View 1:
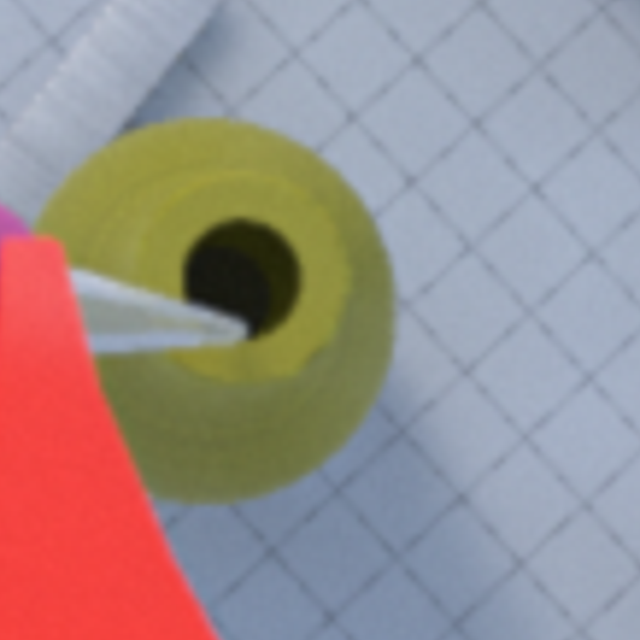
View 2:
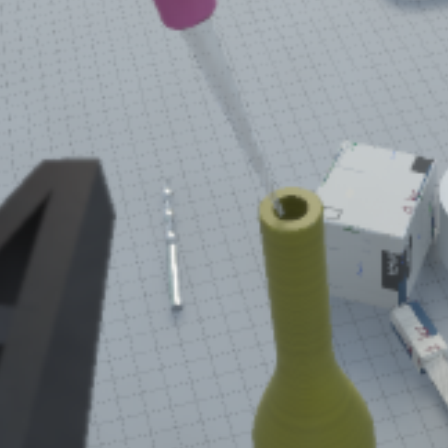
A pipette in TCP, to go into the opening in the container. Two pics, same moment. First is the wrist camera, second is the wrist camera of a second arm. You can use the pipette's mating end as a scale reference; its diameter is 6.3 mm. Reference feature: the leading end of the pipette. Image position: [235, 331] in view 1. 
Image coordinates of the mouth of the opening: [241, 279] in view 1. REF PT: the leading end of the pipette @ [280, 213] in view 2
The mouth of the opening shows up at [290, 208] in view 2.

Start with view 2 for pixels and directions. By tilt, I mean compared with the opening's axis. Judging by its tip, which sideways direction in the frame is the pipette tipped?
Right
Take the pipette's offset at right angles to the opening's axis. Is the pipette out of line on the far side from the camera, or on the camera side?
On the camera side, 2 mm.
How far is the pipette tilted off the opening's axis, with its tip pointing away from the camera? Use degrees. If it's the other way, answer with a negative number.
-11
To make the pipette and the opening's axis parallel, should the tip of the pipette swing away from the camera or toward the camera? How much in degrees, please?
away, 11 degrees
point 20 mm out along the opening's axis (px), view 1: [254, 268]
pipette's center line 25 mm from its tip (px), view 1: [98, 316]
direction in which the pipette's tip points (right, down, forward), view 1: [0.31, 0.18, 0.93]
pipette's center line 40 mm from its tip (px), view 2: [204, 44]
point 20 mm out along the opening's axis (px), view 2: [283, 133]
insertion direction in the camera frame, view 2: [0.01, 0.74, 0.67]
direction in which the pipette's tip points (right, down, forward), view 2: [0.30, 0.80, 0.52]
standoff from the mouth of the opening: 1 mm
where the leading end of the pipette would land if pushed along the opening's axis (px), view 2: [281, 217]
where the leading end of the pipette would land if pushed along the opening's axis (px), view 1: [234, 331]
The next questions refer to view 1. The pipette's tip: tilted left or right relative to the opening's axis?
right
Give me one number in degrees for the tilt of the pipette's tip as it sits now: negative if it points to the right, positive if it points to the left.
-19°
